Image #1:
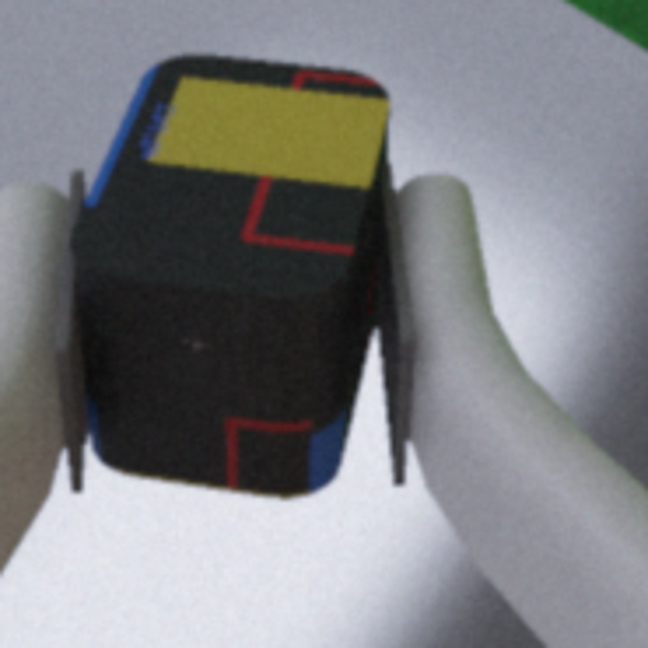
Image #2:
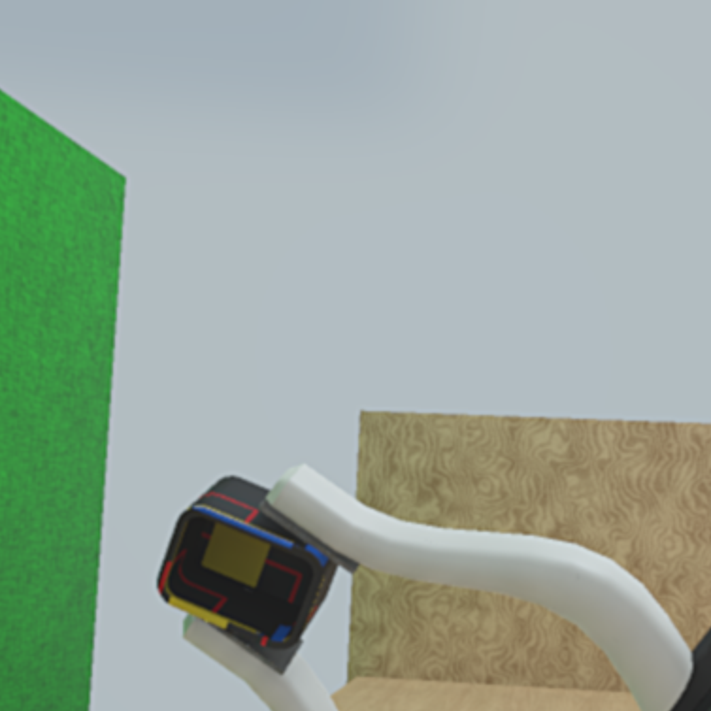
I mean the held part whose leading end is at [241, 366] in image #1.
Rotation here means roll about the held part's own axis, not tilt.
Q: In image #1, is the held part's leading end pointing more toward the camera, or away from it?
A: Away
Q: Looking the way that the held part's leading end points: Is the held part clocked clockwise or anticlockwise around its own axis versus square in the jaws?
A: Clockwise
